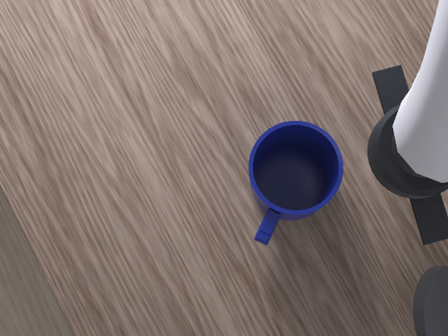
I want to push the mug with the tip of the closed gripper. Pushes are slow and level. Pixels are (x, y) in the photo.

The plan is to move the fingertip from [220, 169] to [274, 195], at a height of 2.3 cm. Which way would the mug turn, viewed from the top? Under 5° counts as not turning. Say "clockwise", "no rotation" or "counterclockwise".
counterclockwise
